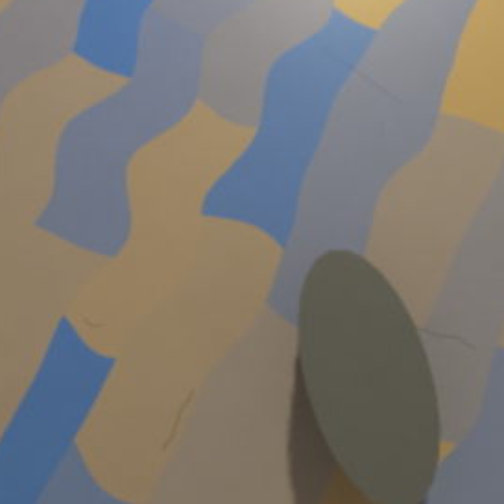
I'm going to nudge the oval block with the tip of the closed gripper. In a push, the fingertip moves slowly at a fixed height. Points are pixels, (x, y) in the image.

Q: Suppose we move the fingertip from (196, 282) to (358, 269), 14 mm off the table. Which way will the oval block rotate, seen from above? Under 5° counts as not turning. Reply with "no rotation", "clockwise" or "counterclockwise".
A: clockwise

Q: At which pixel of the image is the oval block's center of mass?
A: (364, 372)

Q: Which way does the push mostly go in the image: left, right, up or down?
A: right
